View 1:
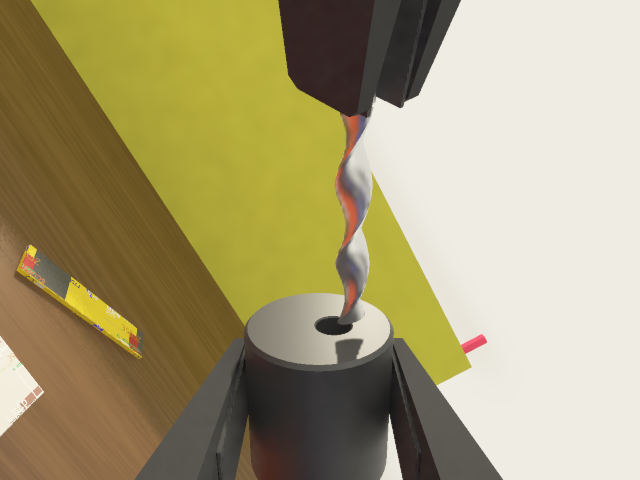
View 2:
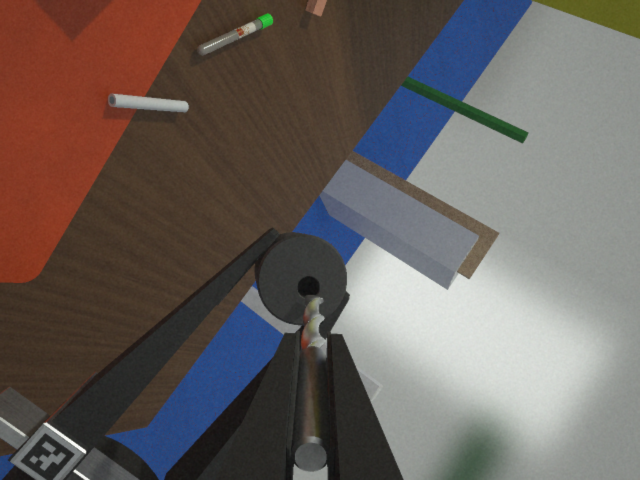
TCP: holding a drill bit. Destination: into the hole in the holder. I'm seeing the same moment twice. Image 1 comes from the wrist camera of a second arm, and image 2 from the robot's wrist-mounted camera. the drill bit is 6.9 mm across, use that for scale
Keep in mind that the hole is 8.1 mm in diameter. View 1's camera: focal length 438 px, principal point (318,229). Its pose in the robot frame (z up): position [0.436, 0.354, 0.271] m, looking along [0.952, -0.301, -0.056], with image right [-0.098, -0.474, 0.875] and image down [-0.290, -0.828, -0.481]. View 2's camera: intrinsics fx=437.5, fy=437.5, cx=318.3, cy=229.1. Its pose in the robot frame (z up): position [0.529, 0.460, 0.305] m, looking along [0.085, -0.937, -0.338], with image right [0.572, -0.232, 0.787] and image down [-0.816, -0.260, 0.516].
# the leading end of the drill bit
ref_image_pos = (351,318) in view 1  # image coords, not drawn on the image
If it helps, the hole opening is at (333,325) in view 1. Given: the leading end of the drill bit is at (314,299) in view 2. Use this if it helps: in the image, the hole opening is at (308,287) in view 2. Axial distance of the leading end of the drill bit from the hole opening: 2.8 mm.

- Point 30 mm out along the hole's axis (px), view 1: (335,194)
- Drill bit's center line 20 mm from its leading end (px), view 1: (352,239)
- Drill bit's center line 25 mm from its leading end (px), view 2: (313,326)
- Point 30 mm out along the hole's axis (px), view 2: (323,302)
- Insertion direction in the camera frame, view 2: [-0.17, -0.02, 0.99]
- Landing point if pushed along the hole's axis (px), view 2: (312,298)
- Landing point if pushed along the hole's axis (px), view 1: (351,329)
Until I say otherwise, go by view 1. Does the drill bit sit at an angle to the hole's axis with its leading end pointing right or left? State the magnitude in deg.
1° right
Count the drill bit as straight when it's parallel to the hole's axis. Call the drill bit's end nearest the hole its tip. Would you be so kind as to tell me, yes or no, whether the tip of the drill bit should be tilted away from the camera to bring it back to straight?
No
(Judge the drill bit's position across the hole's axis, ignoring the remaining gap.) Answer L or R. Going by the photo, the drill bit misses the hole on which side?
R
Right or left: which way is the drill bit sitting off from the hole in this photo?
right
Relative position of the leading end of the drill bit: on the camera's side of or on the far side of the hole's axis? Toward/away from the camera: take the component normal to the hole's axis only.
Camera's side
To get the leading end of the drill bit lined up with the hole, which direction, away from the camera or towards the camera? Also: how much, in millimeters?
1.6 mm away
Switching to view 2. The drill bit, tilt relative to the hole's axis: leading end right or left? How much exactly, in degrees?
9° right
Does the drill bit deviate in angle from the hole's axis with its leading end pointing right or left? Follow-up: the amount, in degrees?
9° right
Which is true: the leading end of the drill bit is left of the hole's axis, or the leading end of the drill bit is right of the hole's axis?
Right
